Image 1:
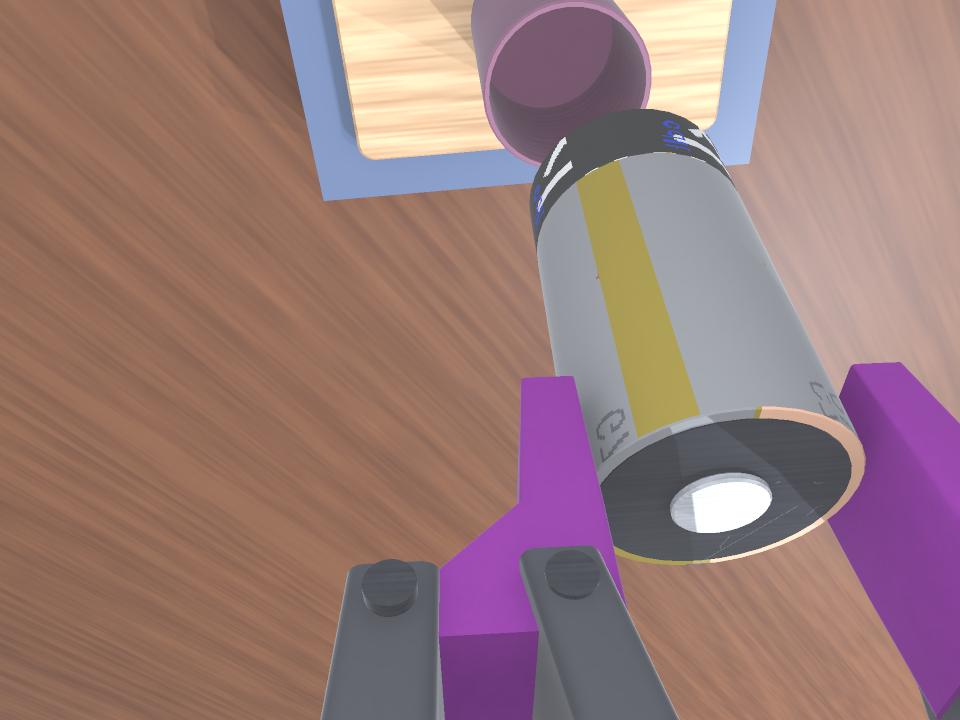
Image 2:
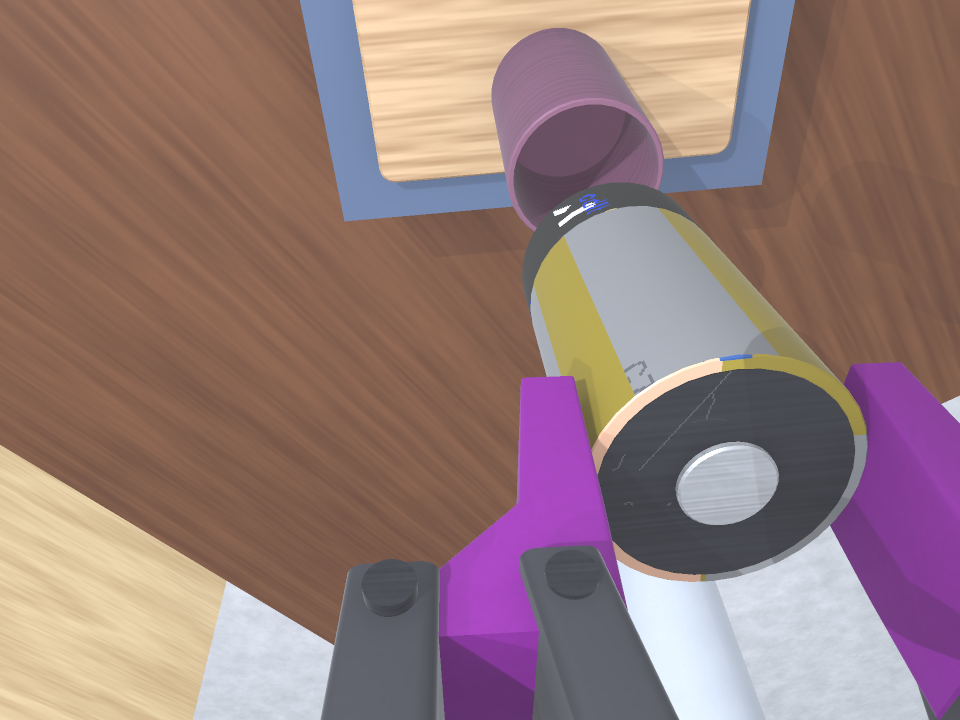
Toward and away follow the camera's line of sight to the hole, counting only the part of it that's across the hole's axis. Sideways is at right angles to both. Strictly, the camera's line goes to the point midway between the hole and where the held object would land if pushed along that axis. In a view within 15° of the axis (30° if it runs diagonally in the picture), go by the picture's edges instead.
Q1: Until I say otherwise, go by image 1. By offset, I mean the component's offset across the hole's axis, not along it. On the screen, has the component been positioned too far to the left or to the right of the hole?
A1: It has been positioned too far to the right.
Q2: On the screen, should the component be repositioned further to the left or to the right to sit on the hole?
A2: It should be repositioned further to the left.
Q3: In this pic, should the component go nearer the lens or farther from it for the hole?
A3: Nearer
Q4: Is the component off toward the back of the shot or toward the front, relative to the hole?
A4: Toward the back
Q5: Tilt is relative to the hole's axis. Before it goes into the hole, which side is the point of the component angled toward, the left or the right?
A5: It's angled toward the right.
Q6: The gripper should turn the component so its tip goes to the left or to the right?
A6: So the tip goes to the left.
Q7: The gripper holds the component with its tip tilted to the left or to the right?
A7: The tip is tilted to the right.
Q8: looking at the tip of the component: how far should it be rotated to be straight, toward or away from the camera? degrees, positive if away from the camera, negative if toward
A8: +7°
